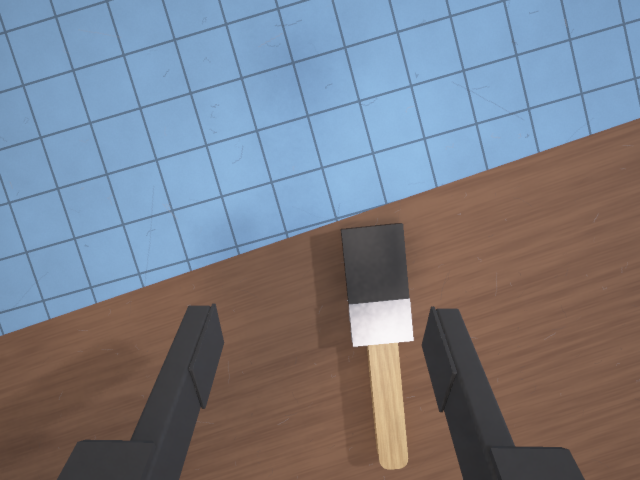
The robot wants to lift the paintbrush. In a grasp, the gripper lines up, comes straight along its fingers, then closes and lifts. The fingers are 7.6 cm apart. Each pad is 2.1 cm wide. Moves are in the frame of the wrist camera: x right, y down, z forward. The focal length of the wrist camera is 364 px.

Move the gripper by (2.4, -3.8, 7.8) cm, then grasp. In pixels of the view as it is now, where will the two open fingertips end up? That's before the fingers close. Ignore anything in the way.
(297, 228) and (427, 230)

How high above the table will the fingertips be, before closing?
1.4 cm

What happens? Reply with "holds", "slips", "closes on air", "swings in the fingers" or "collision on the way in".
holds

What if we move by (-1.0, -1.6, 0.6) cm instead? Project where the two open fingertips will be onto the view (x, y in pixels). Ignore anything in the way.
(199, 279) and (395, 281)

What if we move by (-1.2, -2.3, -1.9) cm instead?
(166, 264) and (404, 267)

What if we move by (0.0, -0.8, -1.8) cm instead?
(204, 312) and (442, 315)

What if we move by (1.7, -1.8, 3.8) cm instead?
(278, 266) and (438, 268)
